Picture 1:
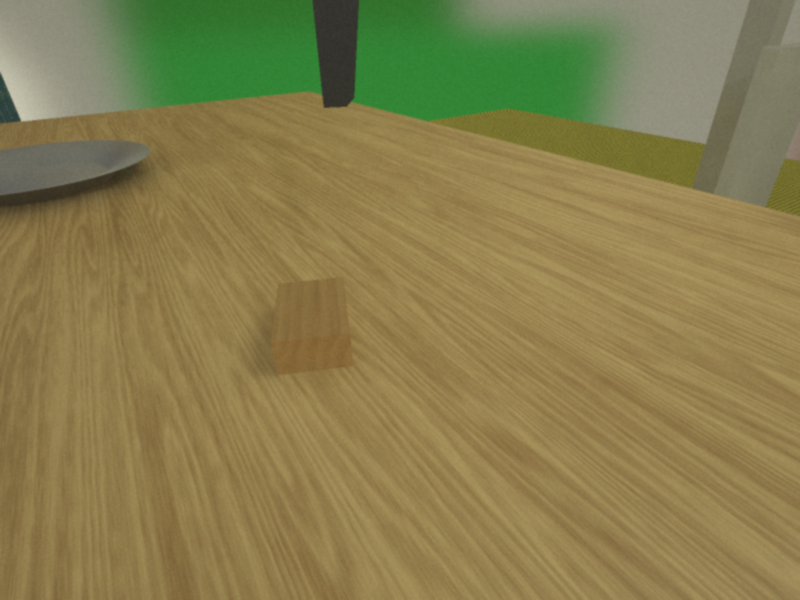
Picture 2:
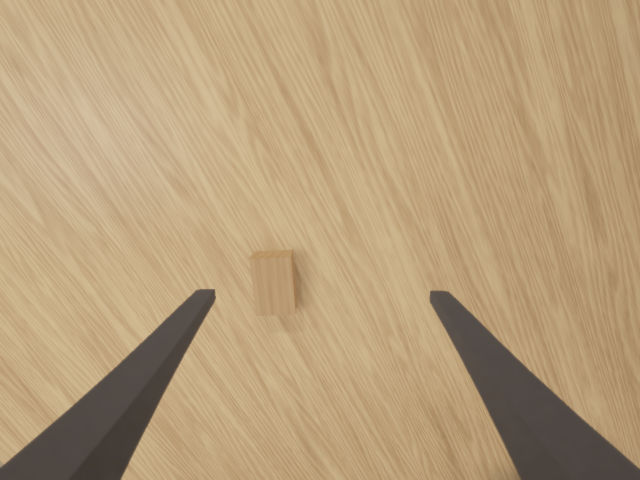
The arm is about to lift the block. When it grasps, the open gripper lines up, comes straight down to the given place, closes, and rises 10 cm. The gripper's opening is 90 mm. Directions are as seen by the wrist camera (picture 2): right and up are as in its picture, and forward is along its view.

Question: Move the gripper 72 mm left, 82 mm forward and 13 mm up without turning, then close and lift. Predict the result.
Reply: A finger hits the block on the way in.

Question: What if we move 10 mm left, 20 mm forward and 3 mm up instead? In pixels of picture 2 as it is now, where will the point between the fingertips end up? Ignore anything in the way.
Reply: (300, 281)

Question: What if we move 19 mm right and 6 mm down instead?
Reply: (368, 308)

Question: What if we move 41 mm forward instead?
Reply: (321, 283)

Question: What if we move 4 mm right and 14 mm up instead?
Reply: (332, 262)

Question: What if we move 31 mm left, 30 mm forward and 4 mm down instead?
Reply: (260, 293)

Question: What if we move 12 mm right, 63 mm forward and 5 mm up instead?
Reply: (341, 269)

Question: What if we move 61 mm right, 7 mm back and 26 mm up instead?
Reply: (475, 231)

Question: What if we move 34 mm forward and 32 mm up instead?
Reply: (321, 221)
